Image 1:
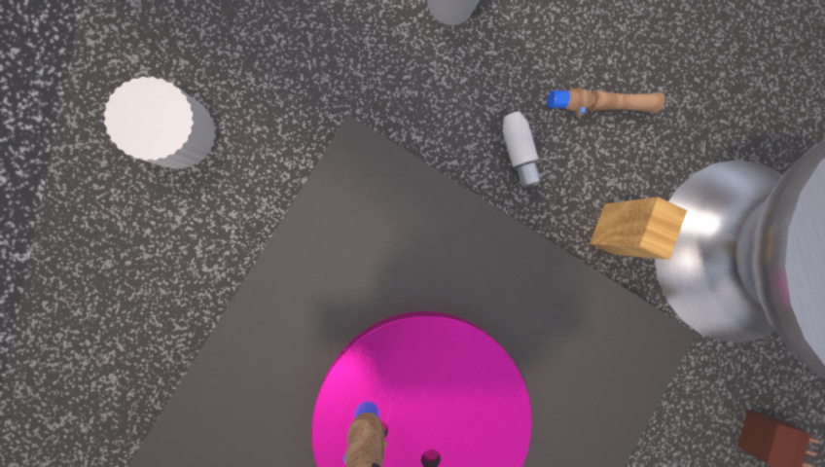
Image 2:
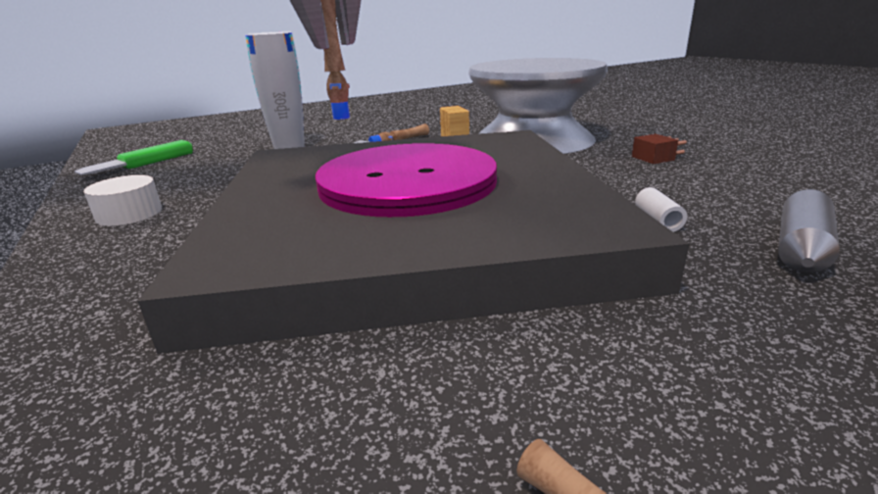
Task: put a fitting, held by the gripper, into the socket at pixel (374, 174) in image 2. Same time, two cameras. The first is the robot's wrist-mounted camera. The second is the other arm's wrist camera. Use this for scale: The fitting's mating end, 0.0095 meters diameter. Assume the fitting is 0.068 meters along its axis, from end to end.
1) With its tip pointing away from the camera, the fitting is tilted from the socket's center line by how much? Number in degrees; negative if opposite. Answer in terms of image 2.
-4.7

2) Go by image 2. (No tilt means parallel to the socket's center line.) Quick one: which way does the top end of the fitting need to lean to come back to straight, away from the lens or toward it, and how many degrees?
Toward the lens, 4.7°
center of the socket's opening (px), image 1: (378, 430)

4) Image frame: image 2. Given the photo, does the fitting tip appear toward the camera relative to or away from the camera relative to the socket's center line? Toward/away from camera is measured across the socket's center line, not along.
away

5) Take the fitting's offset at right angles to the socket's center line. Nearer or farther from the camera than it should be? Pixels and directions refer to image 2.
farther
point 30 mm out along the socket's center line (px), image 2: (369, 122)
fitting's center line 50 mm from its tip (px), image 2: (328, 24)
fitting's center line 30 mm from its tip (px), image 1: (364, 461)
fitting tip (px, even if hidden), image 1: (367, 413)
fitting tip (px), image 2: (341, 118)
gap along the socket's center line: 30 mm
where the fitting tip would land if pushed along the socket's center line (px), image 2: (347, 167)
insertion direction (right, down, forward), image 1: [-0.09, 0.00, 1.00]
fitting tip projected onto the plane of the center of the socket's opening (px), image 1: (370, 379)

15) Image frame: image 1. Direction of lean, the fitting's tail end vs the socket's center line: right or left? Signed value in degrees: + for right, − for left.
1.5
